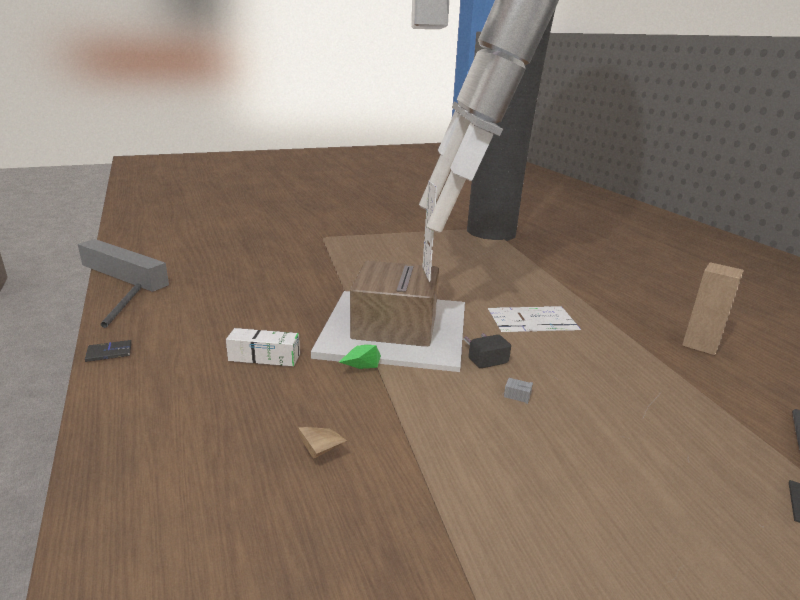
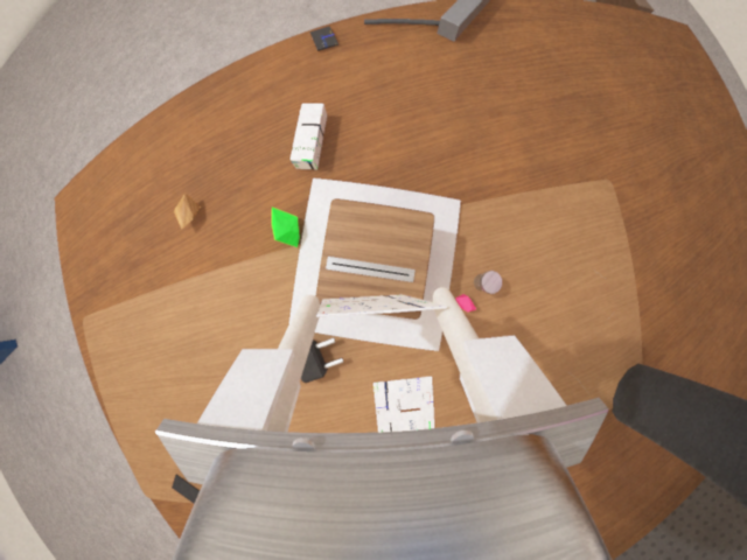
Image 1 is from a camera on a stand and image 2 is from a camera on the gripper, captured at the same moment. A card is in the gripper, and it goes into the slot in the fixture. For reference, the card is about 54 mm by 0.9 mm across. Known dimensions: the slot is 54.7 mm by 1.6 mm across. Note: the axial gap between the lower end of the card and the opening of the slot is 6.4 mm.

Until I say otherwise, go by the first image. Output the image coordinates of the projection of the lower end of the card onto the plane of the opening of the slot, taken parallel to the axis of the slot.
(425, 280)
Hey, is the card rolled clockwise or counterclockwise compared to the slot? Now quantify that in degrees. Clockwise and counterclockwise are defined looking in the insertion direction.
Counterclockwise, 12°
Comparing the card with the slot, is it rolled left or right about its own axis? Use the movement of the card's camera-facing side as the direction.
Right
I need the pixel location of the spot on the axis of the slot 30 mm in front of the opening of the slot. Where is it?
(406, 248)
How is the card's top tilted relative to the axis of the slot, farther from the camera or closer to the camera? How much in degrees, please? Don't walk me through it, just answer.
Farther, 8°
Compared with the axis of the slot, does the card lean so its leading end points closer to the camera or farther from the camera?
Closer
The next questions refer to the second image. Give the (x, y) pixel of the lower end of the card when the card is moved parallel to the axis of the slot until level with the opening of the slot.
(362, 297)
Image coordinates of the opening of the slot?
(370, 269)
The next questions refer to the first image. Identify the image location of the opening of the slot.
(405, 277)
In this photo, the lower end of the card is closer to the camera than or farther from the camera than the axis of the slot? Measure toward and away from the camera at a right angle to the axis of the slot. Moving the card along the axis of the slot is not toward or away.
Closer
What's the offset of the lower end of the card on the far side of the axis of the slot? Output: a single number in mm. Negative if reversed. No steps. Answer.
-4.0
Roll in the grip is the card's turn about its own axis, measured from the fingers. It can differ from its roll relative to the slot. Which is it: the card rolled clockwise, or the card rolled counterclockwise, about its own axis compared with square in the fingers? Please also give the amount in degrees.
0°
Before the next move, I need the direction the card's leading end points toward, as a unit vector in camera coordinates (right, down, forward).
[-0.05, 0.95, 0.30]
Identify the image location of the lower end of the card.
(426, 274)
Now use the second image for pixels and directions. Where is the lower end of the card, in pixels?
(362, 297)
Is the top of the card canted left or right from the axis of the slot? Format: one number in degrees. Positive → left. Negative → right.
-8
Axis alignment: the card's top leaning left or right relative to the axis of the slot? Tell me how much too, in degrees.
Right, 8°
